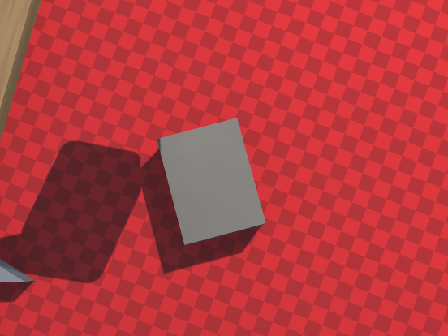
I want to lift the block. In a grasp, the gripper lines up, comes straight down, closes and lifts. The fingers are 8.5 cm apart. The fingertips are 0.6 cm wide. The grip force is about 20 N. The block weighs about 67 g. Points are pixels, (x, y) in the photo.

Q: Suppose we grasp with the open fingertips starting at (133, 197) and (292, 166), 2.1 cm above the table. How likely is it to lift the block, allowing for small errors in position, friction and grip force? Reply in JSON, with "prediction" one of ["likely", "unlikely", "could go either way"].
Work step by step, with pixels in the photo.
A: Way in: clear.
The fingers overlap it by 1.0 cm from their tips.
Width at the pads: 4.3 cm
Once gripped, the pads press on it head-on.
Weight: about 67 g
Center of mass: (210, 183), 0.1 cm horizontally from the middle of where it's gripped
The pads can hold that.
Answer: {"prediction": "likely"}
